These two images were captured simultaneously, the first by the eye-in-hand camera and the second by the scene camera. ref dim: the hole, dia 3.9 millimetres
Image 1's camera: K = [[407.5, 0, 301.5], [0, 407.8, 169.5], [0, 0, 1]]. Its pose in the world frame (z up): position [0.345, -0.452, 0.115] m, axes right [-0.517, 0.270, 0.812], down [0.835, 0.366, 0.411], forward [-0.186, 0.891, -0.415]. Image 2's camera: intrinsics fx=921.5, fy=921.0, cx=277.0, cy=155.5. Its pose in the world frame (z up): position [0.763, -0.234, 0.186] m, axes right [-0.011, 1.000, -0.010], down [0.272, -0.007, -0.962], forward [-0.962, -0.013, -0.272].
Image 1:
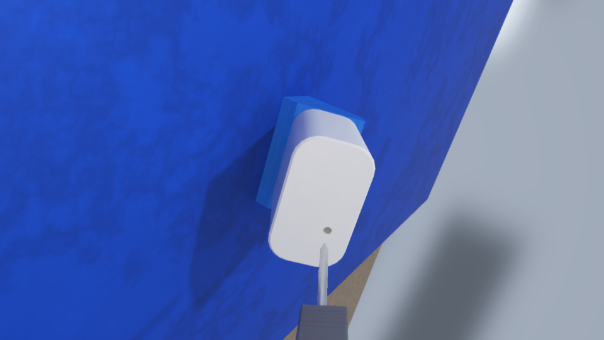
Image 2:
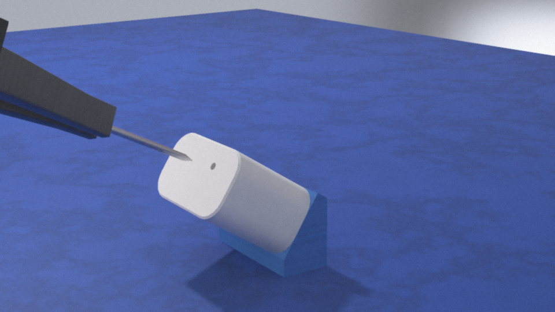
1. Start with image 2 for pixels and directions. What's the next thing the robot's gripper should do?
Tilt the held nail's tail end 5.6° up in the image, pivoting on its tip. Move the held nail 2.3 mm up in the image. Then push it straight in.

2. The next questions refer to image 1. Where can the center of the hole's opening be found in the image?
(327, 230)

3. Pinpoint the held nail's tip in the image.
(324, 243)

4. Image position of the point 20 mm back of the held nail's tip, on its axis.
(323, 270)

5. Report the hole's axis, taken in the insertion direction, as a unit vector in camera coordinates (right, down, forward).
[-0.02, -0.37, 0.93]

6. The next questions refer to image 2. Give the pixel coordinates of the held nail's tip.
(192, 160)

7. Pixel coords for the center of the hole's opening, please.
(213, 166)

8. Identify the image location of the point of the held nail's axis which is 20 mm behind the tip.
(158, 147)

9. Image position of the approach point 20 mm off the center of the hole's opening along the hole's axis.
(182, 149)

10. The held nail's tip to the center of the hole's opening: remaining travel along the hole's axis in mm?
12.2 mm

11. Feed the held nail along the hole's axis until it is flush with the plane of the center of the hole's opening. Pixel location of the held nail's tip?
(210, 170)

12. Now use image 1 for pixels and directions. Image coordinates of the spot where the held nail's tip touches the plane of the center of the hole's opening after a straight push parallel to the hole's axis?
(322, 229)
